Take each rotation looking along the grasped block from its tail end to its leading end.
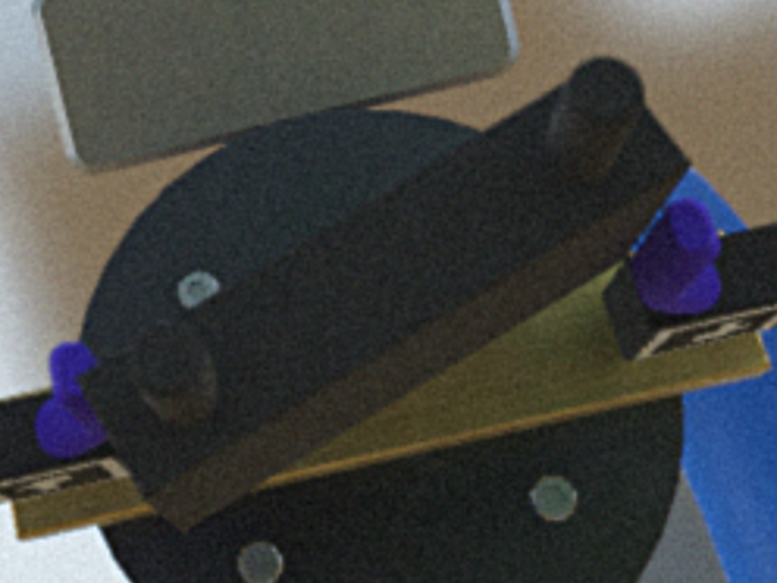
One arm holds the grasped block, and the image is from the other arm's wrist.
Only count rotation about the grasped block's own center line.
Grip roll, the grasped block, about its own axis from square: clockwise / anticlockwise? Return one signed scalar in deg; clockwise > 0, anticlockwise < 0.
18
